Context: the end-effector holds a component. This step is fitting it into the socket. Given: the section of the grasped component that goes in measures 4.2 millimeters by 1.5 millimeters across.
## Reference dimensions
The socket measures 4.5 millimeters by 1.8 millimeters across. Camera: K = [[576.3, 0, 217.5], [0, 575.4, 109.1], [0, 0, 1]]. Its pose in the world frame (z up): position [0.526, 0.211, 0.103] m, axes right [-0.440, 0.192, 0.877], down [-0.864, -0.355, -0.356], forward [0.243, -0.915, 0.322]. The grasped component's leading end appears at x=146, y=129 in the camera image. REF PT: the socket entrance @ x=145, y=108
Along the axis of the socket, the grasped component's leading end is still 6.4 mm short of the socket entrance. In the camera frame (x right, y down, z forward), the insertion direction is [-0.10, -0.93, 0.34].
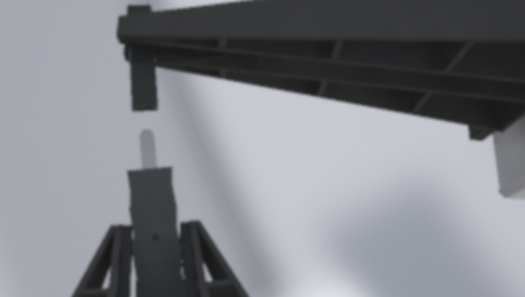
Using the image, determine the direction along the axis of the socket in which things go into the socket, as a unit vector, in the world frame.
[0.93, 0.00, 0.35]
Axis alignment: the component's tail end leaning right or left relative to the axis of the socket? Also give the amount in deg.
right, 1°
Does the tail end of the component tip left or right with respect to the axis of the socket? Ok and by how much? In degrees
right, 1°
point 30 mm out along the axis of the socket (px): x=151, y=213
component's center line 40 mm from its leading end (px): x=158, y=273
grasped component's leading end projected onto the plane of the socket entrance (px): x=145, y=108
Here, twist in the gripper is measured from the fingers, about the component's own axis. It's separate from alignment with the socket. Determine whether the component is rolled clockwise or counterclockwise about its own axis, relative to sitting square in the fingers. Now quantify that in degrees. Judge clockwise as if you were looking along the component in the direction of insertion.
Unclear from this view: probably between 6° clockwise and 44° counterclockwise. A closer look or another angle would help.
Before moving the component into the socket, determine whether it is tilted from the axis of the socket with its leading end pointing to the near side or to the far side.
far side
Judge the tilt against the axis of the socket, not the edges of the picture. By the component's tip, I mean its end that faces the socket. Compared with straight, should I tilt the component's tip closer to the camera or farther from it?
Closer to the camera.
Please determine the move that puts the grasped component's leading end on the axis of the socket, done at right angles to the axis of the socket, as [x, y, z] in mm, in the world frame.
[0.0, 0.0, 0.0]
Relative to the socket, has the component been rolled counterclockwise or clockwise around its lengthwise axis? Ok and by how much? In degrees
Unclear from this view: somewhere between 27° clockwise and 22° counterclockwise. A closer look or another angle would help.
